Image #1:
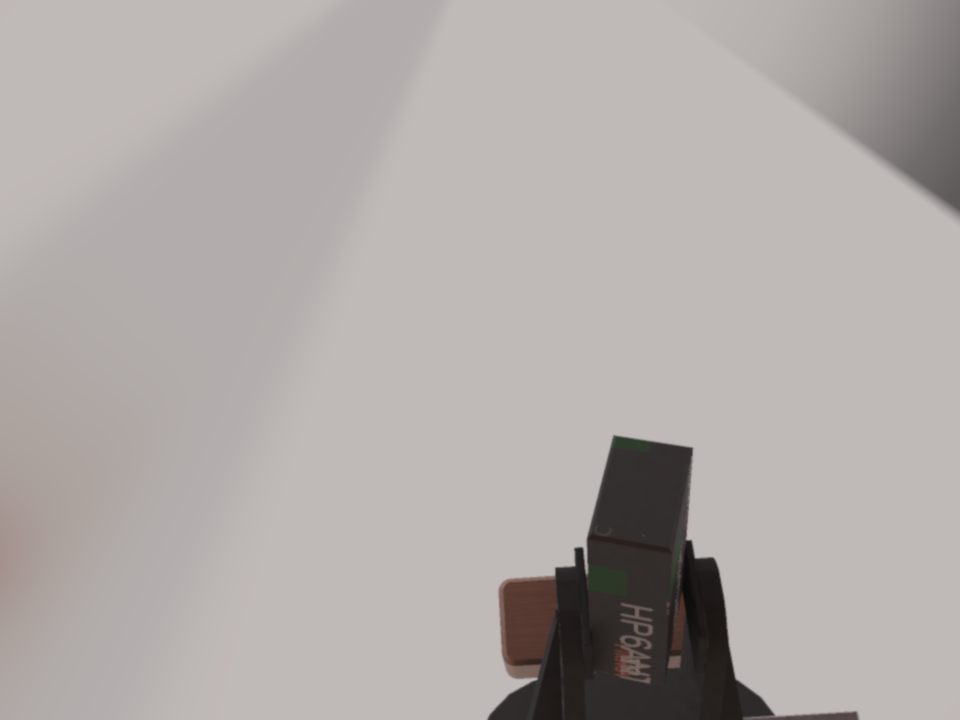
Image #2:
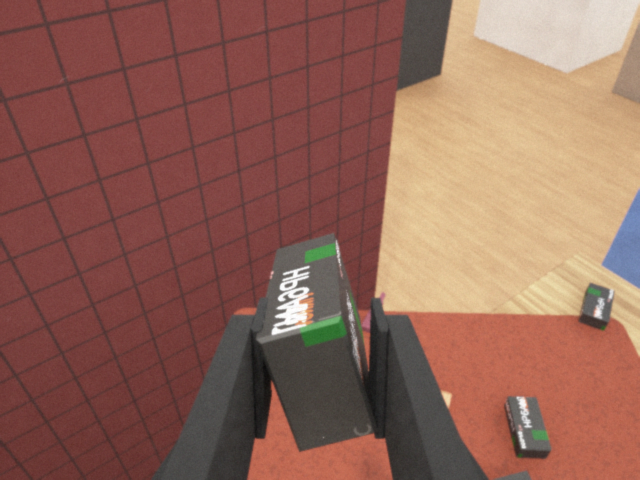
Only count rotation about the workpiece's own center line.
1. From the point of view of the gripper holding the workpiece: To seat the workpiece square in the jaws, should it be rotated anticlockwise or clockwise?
Clockwise
